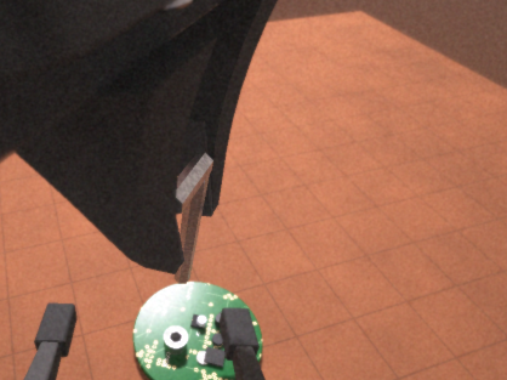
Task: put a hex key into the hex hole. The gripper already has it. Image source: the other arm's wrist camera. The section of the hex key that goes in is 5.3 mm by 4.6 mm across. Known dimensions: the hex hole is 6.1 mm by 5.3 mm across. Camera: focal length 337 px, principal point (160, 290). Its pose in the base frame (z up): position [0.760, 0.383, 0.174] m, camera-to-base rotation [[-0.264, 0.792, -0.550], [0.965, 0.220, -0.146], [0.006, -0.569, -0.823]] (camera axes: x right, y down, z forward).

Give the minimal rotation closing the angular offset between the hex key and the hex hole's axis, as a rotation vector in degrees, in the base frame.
[2, 2, 0]
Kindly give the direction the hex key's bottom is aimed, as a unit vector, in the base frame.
[0.03, -0.03, -1.00]
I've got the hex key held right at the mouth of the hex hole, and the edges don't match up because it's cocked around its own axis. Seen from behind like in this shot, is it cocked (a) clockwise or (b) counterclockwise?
a
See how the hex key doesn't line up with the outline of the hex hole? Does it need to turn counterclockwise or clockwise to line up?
counterclockwise
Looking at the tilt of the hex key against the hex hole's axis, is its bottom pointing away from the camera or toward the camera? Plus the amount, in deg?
1 degree toward
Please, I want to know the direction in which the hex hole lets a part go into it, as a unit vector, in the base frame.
[0.00, 0.00, -1.00]
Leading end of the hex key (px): (181, 278)
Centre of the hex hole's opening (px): (175, 336)
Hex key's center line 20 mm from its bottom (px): (188, 235)
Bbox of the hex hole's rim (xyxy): [169, 331, 182, 342]
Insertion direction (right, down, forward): [-0.01, 0.57, 0.82]
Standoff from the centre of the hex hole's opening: 42.8 mm
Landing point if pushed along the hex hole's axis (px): (176, 337)
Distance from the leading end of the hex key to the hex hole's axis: 0.3 mm
